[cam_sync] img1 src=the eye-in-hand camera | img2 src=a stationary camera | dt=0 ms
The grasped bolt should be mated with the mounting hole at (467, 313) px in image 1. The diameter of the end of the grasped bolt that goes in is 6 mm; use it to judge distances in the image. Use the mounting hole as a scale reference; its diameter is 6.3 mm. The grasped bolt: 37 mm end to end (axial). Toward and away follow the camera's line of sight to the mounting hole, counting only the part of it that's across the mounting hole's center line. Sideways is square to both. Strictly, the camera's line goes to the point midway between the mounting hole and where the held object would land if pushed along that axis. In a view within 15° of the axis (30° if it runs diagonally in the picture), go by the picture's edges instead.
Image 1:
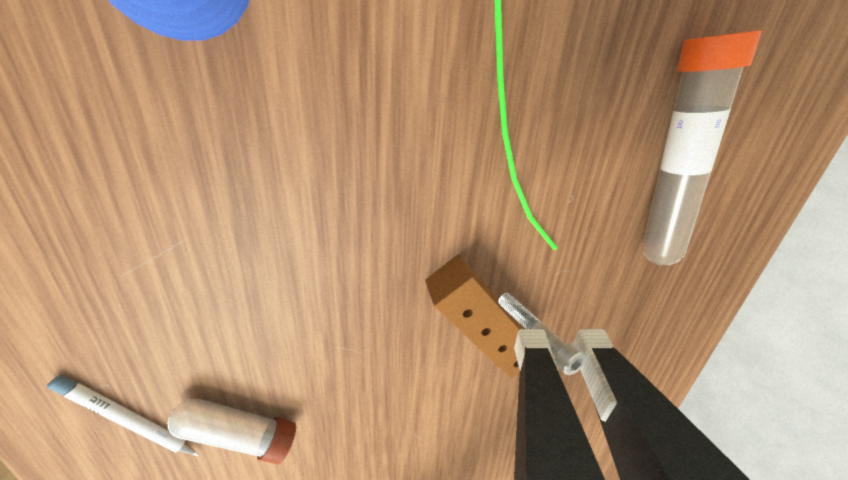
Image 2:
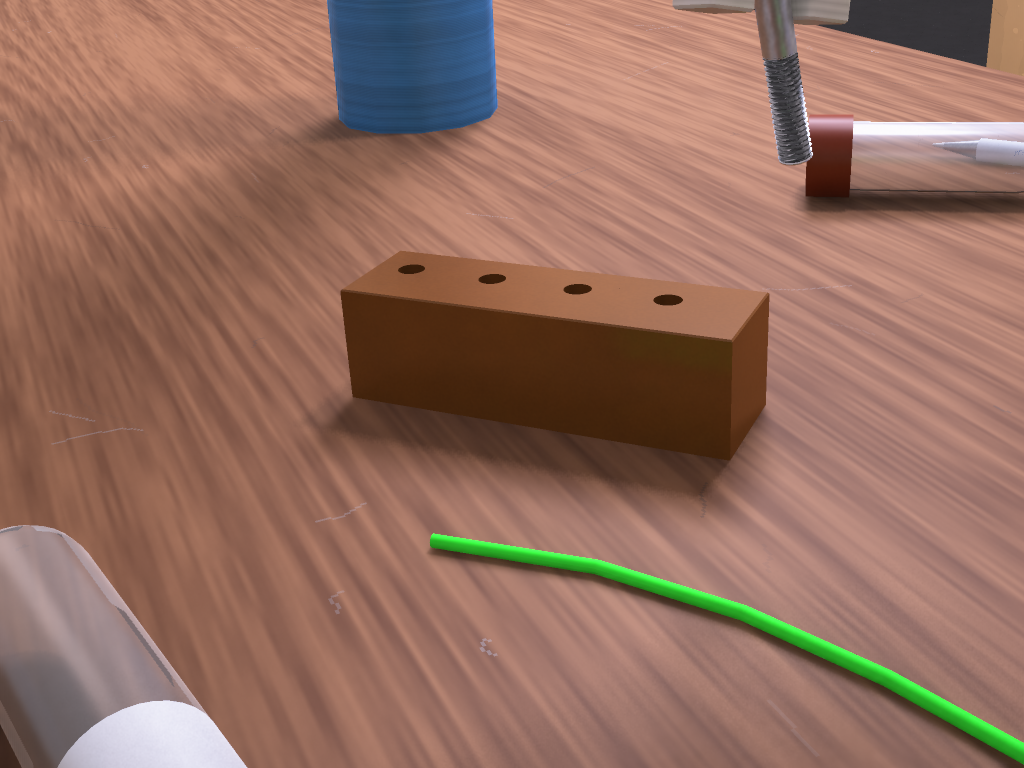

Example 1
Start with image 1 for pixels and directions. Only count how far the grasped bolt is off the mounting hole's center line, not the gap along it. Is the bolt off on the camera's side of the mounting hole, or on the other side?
the camera's side

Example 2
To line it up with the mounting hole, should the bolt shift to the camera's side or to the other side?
the other side

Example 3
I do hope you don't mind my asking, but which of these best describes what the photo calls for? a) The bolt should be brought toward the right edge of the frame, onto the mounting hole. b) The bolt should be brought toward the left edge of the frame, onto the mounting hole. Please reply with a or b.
b

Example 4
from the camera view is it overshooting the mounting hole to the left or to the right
to the right

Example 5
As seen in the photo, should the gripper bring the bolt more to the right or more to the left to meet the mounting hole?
It should bring it more to the left.

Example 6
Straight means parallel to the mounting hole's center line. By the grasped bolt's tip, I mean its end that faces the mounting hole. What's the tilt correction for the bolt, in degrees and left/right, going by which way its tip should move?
11.4° right
